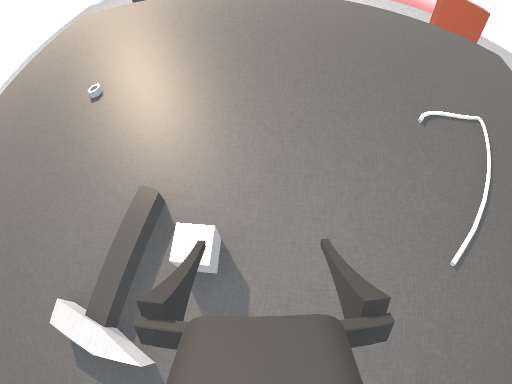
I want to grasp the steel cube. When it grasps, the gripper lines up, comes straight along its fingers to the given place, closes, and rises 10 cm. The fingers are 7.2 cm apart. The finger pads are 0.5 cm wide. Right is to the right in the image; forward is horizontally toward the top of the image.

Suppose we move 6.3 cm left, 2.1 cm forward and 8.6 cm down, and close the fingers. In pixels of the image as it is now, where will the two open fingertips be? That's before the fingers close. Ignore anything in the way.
[165, 247] and [235, 249]

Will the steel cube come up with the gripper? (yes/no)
yes
